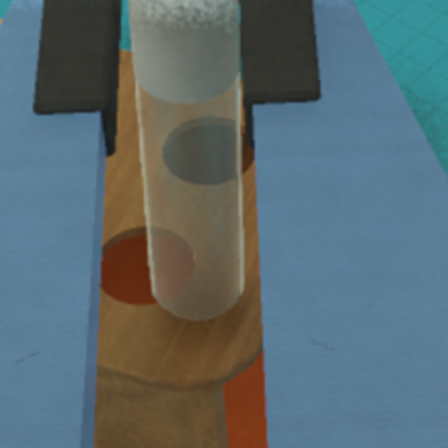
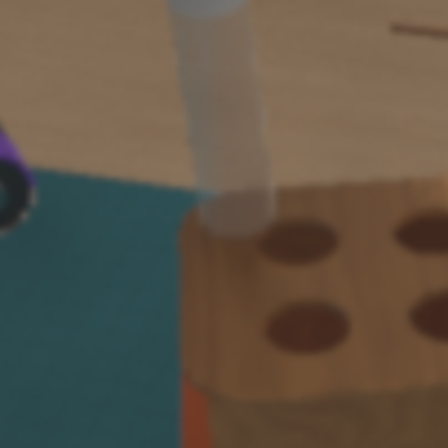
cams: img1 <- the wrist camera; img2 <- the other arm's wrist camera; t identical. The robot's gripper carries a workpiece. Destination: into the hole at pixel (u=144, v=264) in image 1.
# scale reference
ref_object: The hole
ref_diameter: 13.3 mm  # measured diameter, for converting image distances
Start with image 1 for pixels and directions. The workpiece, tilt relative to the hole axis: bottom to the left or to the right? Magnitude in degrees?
1.8° left
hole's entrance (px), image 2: [298, 241]
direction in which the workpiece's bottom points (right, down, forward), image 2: [0.01, 0.74, 0.67]
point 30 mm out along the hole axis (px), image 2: [287, 76]
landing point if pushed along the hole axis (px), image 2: [240, 234]
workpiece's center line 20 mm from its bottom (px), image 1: [192, 179]

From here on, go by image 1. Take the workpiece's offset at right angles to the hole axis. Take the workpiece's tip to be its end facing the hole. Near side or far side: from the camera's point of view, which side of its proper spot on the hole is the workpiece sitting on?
Near side

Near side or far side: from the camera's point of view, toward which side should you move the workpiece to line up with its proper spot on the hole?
Far side
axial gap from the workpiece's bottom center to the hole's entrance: 3.1 mm
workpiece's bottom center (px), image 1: [197, 286]
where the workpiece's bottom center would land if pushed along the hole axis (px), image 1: [199, 301]
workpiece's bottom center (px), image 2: [238, 218]
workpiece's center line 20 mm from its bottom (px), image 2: [223, 110]
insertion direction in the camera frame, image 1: [0.08, 0.77, 0.64]

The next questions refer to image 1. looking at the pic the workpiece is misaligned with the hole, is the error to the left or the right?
to the right

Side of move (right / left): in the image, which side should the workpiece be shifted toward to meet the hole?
Left

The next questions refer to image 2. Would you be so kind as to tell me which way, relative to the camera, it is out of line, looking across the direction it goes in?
Away from the camera
